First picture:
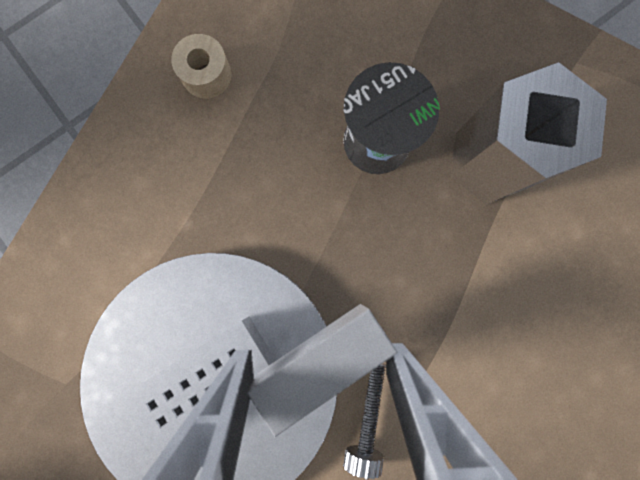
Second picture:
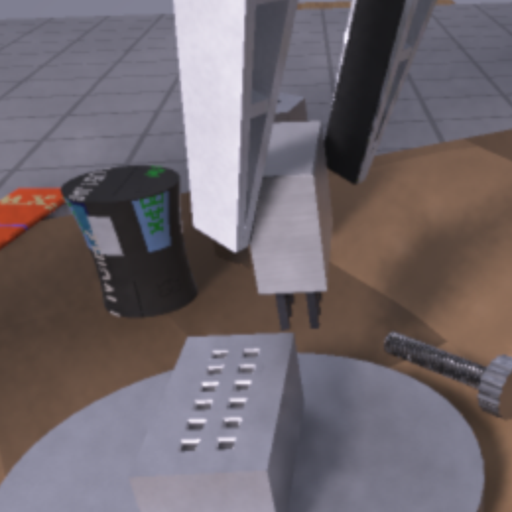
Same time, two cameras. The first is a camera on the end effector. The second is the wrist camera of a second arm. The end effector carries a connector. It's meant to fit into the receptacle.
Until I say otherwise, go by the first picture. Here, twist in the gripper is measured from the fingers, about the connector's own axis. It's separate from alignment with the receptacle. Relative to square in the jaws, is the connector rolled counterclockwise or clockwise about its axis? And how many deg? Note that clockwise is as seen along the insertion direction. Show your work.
Across its leading end, its midline runs from (280, 379) to (361, 323)
Square in the fingers, that would run from (272, 353) to (370, 349)
So it's rolled about 31° counterclockwise
Answer: Counterclockwise, 31°

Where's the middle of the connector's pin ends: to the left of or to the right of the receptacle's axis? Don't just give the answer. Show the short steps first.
Leading end at (321, 351), receptacle at (197, 387)
Gap along the axis ≈ 0.1 mm
Pushed straight in, it lands at (321, 351)
Its miss has a component of 123.0 px right
Scale that way ≈ 3.67 px/mm
Offset = 123.0 / 3.67 = 33.5 mm
Answer: Right

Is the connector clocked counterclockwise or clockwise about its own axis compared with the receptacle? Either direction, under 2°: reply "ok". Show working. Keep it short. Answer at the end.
Across its leading end, its midline runs from (280, 379) to (361, 323)
Matched to the receptacle, that would run from (279, 378) to (362, 324)
So it's rolled about 1° counterclockwise
Answer: ok

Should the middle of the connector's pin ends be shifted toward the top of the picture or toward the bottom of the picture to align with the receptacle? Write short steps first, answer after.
Leading end at (321, 351), receptacle at (197, 387)
Gap along the axis ≈ 0.1 mm
Pushed straight in, it lands at (321, 351)
Its miss has a component of 35.9 px toward the top of the picture
Scale that way ≈ 3.75 px/mm
Offset = 35.9 / 3.75 = 9.6 mm
Answer: Down

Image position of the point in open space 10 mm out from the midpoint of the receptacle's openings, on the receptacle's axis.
(186, 397)

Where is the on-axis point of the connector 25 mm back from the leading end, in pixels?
(322, 370)

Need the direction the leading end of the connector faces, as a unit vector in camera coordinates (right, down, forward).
[-0.02, 0.09, 1.00]

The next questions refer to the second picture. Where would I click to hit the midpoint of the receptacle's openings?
(222, 395)

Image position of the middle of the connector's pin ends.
(304, 295)

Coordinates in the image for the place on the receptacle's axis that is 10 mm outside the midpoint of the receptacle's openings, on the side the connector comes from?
(209, 337)

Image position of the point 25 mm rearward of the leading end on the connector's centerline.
(286, 158)

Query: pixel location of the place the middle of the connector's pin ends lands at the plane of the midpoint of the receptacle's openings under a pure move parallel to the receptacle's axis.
(304, 296)

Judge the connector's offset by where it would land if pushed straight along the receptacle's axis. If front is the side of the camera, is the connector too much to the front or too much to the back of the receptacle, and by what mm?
Too much to the back, 30.9 mm.

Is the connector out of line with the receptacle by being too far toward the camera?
No

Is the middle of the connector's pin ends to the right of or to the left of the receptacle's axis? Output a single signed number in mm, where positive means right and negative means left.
16.3

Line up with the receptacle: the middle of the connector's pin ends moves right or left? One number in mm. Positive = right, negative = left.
-16.3
